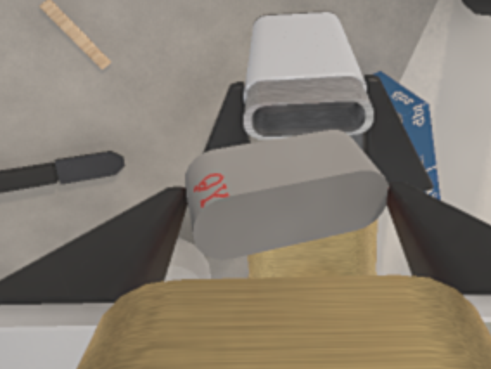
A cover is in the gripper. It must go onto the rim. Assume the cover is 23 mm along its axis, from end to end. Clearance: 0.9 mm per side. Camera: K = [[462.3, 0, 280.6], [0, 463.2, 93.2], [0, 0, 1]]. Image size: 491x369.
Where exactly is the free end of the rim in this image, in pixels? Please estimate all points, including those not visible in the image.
[308, 119]

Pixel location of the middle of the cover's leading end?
[273, 167]

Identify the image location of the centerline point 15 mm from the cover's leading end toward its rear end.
[287, 196]

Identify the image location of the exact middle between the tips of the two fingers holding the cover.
[286, 193]

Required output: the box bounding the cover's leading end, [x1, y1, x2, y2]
[184, 129, 354, 205]

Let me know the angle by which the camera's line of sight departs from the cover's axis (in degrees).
37°

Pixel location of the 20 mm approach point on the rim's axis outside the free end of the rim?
[312, 147]

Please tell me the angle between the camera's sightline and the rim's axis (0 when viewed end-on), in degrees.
29°

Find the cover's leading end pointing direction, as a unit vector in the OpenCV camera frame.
[-0.27, -0.41, 0.87]

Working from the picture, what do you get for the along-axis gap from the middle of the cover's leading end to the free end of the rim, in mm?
37 mm

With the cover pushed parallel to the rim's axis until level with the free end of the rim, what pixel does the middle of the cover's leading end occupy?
[274, 112]

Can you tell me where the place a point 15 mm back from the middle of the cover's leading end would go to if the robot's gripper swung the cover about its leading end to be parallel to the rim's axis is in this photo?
[273, 198]

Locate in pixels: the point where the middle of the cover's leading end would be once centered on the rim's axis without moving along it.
[315, 175]

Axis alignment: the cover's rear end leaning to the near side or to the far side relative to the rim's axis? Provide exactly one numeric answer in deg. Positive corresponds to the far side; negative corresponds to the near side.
0

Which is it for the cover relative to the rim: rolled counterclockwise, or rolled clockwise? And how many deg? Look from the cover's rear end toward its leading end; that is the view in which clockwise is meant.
Clockwise, 2°

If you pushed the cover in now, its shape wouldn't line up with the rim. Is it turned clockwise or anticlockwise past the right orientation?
It's turned clockwise past it.

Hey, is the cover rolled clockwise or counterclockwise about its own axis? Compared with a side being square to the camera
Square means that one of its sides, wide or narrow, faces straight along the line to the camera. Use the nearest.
Clockwise

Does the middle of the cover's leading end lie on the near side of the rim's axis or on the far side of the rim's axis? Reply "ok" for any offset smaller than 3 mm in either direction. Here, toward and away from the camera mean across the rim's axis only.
Near side

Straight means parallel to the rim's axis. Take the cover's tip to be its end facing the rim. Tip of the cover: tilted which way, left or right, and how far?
15° to the left
